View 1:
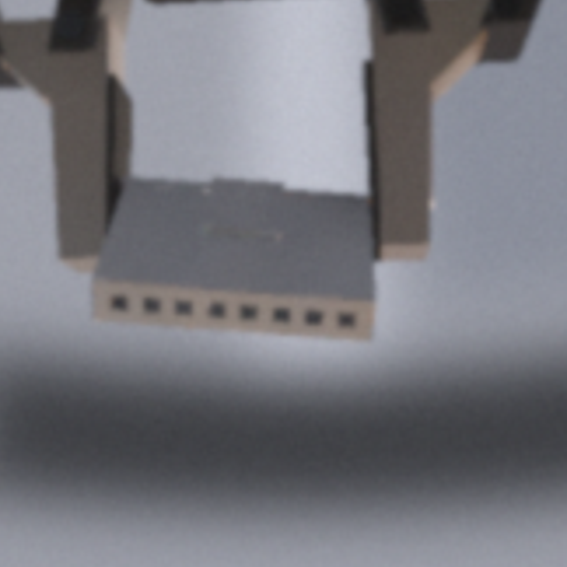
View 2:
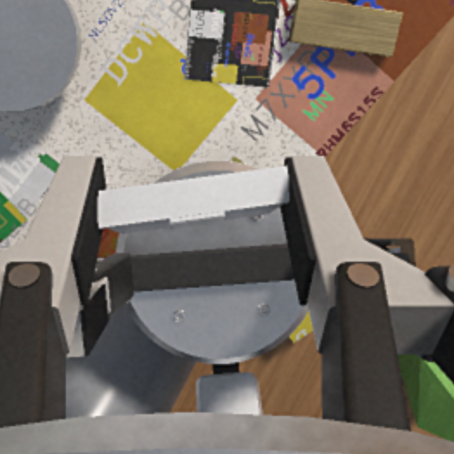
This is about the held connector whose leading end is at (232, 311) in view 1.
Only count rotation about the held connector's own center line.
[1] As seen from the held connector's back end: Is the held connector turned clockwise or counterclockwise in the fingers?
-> counterclockwise
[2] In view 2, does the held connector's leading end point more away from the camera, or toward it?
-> away
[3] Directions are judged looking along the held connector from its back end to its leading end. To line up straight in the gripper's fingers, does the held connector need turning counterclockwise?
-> no
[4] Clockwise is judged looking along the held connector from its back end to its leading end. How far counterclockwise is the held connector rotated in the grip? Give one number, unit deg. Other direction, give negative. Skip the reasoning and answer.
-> 8
